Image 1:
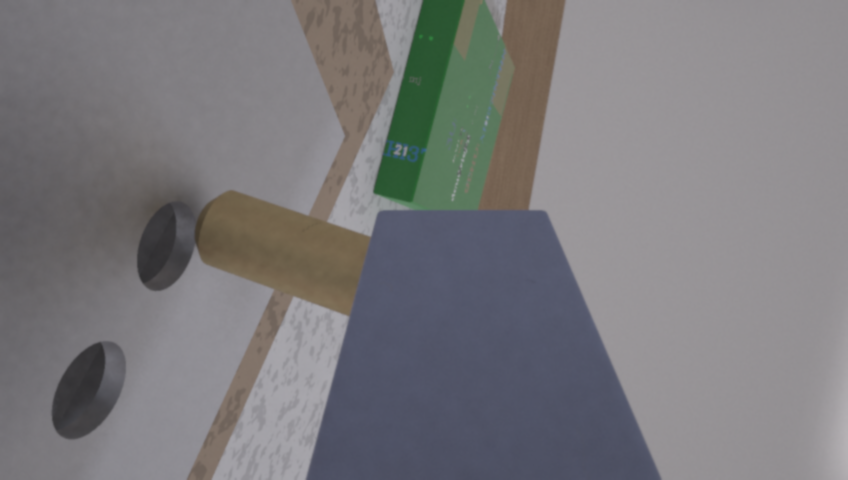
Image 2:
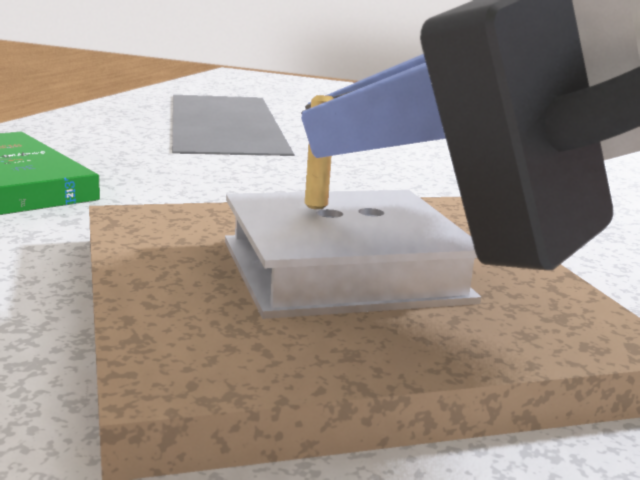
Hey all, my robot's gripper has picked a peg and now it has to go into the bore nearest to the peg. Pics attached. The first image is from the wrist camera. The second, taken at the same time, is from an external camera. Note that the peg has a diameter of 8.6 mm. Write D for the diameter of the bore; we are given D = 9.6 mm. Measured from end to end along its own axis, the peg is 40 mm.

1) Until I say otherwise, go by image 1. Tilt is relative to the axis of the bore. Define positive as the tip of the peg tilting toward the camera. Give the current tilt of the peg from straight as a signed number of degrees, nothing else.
4
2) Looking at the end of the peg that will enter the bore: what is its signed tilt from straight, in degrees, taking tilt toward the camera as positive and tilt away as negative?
4°
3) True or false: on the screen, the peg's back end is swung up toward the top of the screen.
False
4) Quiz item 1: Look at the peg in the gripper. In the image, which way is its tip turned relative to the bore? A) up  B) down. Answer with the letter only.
A
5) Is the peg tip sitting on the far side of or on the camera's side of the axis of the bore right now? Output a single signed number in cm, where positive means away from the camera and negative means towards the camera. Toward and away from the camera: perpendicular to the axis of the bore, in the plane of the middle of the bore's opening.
0.39
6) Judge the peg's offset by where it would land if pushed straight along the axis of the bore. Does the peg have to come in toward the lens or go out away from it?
in
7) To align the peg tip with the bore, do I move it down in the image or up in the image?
Down
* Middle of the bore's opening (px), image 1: [168, 246]
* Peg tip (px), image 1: [209, 223]
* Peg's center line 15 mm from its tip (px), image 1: [334, 267]
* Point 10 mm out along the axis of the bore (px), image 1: [252, 270]
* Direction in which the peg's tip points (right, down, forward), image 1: [-0.93, -0.31, 0.19]
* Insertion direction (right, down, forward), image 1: [-0.93, -0.24, 0.26]
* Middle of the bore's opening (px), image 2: [329, 213]
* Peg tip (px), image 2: [316, 207]
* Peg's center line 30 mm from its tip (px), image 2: [321, 124]
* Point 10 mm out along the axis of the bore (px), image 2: [331, 186]
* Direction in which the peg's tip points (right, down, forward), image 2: [-0.07, 0.97, 0.25]
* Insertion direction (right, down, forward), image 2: [-0.06, 0.94, 0.34]
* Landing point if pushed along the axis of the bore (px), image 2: [315, 211]
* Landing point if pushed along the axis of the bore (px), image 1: [198, 220]
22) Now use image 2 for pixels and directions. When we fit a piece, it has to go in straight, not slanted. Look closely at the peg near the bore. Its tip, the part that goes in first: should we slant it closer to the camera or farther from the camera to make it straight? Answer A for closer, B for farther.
B
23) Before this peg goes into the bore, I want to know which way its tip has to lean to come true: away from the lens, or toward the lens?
Away from the lens
